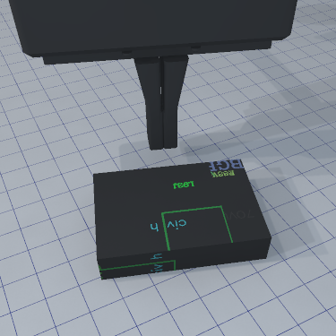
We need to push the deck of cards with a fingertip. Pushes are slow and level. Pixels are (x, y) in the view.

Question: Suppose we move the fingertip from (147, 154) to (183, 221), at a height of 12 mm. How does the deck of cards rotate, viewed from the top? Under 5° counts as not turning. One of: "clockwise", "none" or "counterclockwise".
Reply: none
